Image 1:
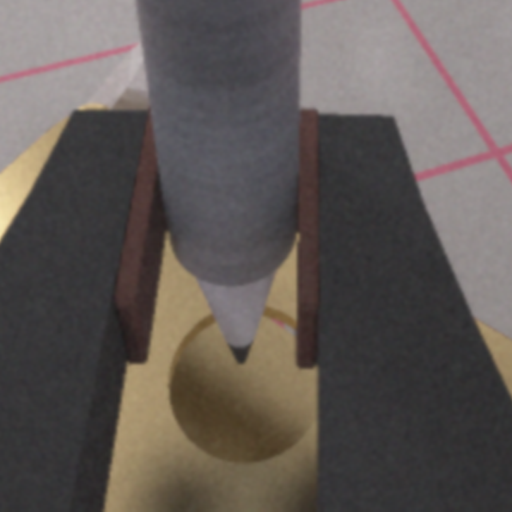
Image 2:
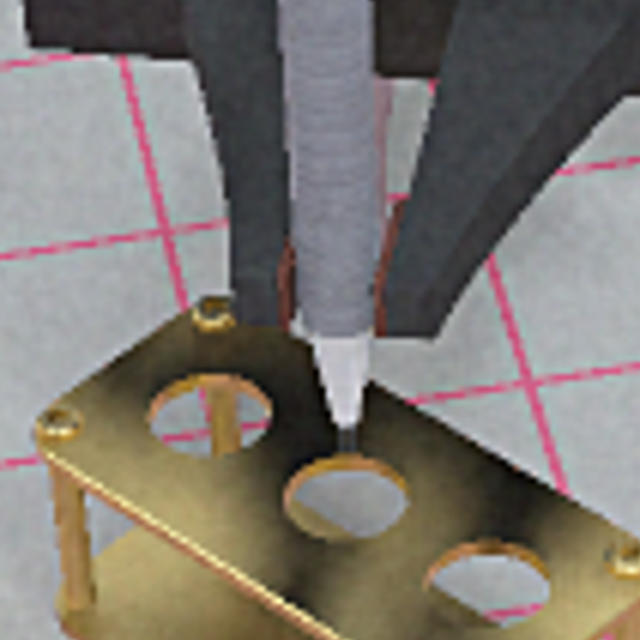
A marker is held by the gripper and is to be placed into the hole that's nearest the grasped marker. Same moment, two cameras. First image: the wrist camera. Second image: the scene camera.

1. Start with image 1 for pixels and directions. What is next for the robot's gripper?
It's lined up and straight, so slide it straight in.
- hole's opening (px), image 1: (246, 378)
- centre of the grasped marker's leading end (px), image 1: (241, 359)
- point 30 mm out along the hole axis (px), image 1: (238, 234)
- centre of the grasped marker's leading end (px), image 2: (347, 451)
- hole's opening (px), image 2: (345, 498)
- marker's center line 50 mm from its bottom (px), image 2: (333, 173)
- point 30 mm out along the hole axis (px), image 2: (337, 338)
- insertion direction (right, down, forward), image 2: [0.05, 0.60, 0.80]
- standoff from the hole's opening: 7.7 mm
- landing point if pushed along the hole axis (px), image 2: (349, 491)
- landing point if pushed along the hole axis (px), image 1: (243, 390)

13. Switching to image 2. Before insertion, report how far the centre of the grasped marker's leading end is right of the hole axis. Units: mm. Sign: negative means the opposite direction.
0.6

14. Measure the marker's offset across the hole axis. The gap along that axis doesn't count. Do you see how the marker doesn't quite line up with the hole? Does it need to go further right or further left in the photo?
It needs to go further left.
